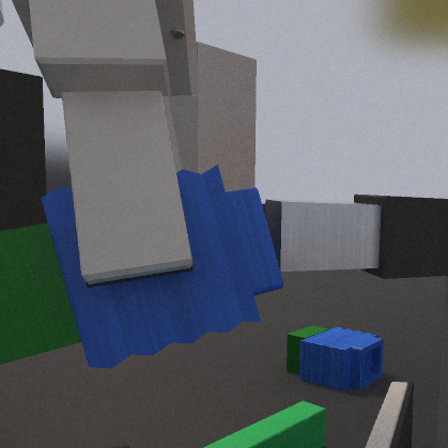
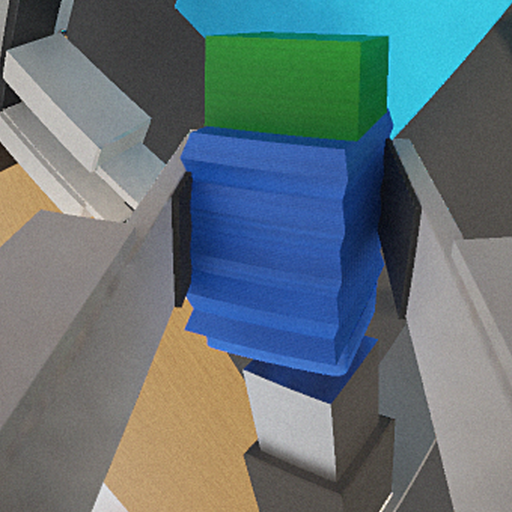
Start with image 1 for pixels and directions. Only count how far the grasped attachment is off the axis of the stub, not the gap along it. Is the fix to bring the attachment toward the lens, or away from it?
Away from the lens, 5.2 mm.
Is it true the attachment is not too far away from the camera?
Yes
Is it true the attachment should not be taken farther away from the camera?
No
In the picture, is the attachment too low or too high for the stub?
It's too low in the picture.
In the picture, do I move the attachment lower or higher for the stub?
Move it higher in the picture.
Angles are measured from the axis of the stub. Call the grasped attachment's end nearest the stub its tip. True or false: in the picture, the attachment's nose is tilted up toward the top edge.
True
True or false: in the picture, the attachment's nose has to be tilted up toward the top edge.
False
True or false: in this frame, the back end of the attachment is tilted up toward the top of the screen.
False
